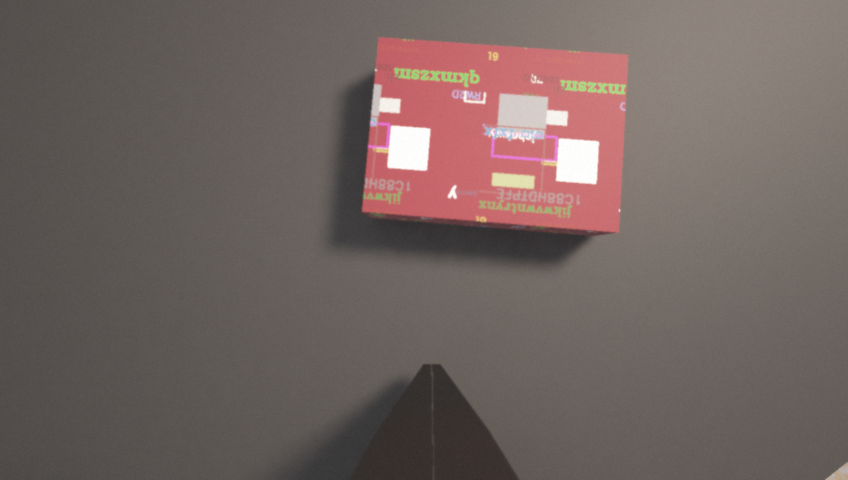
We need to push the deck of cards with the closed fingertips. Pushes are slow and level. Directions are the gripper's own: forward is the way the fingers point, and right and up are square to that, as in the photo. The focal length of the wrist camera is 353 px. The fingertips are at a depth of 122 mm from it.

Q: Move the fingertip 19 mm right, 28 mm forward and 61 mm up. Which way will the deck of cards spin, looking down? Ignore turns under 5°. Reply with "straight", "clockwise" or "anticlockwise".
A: straight

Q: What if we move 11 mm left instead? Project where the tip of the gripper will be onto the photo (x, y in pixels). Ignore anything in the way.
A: (400, 371)

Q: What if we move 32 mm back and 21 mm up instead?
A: (432, 397)

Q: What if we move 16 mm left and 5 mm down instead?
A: (387, 382)

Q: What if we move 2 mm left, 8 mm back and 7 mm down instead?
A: (426, 405)
